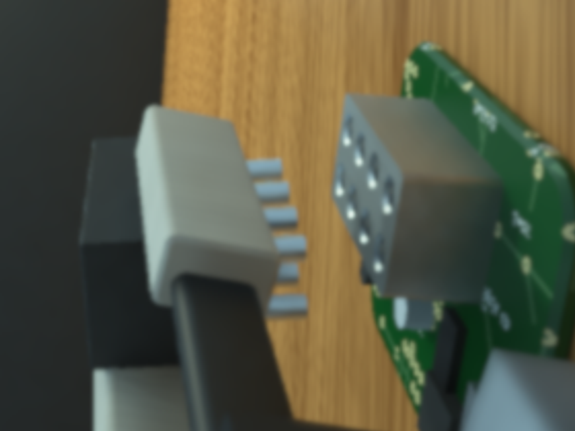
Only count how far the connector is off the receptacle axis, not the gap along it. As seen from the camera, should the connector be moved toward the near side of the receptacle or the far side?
far
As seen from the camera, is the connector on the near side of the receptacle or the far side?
near
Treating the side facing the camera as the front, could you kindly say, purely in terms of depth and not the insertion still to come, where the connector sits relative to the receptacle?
In front of it
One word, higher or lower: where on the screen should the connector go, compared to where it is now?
higher
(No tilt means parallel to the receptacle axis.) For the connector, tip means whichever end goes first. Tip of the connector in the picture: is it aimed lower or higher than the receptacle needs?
higher
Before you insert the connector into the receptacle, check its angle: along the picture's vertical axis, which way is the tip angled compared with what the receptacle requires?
Up
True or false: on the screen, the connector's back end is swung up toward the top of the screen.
False
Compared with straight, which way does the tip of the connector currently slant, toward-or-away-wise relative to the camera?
Toward the camera
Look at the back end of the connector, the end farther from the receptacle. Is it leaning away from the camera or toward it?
Away
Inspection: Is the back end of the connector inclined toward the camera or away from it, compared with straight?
The back end is inclined 5° away from the camera.
